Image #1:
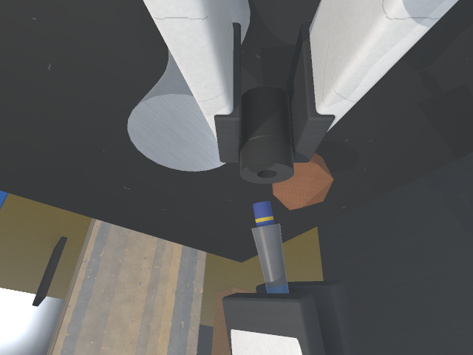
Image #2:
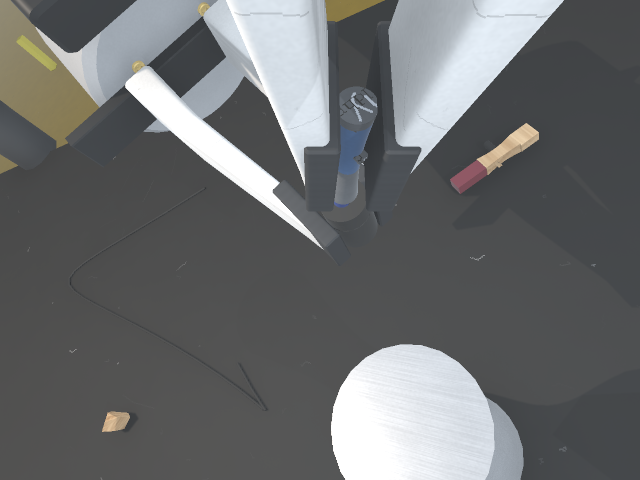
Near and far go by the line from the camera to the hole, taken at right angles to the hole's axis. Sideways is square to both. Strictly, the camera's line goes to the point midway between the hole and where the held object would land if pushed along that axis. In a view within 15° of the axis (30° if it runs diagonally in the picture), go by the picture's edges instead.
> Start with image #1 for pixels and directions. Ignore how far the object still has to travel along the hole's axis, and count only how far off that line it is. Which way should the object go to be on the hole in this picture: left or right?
right
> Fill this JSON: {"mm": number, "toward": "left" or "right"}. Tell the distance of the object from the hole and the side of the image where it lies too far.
{"mm": 2, "toward": "left"}
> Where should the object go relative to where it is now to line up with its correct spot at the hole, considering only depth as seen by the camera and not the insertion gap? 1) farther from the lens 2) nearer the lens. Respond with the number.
2
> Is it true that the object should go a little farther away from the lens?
No
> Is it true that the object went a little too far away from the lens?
Yes
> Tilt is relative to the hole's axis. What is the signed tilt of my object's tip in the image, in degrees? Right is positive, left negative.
-9°
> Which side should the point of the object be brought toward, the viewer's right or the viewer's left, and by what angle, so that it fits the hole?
The viewer's right, 9°
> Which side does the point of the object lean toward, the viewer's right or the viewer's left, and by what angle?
The viewer's left, 9°
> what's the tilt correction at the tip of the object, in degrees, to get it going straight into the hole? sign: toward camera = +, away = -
-13°
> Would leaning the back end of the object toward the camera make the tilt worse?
No
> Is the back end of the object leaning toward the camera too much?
No
